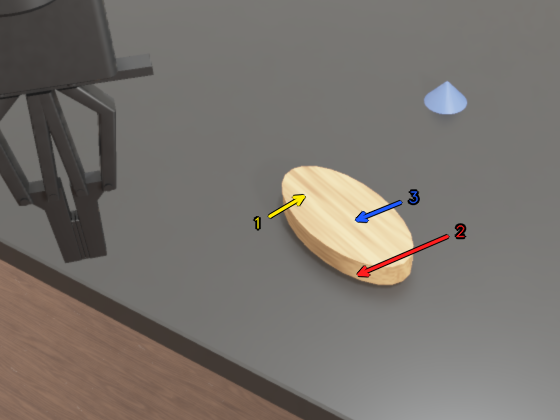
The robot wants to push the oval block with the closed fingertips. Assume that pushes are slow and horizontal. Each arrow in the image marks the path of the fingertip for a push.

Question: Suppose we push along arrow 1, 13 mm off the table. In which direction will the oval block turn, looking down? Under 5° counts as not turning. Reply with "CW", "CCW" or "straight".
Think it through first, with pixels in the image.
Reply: The push goes from (269, 216) to (303, 196).
In the image, it goes mostly right.
The center of mass is at (345, 222).
The push's line passes above the center of mass.
Pushing right, above the center of mass, turns it clockwise.
Answer: CW
